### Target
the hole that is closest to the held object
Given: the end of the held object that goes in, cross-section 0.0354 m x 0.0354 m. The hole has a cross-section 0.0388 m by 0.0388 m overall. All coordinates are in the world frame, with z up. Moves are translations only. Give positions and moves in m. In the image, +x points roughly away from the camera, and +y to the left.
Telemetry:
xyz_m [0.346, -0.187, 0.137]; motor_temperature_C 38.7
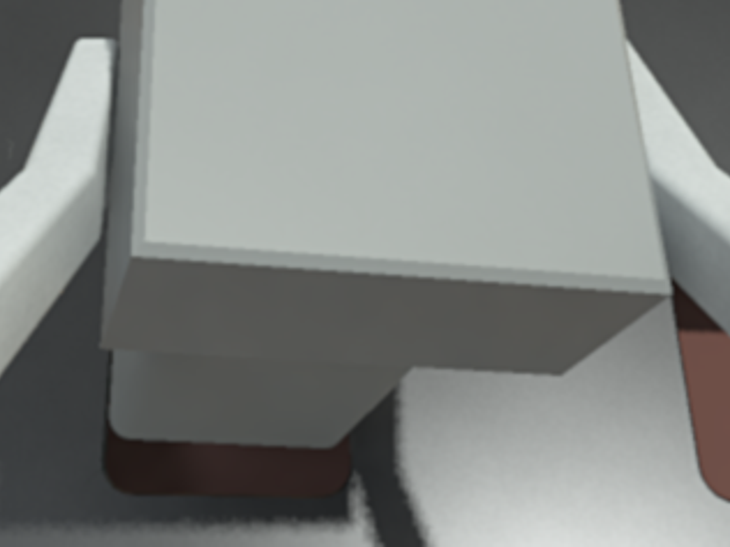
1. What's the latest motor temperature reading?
38.7 C

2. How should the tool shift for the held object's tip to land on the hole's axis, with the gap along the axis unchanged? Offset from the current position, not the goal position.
[-0.002, 0.000, 0.000]

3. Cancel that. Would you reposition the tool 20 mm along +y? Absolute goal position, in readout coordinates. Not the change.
[0.346, -0.167, 0.137]
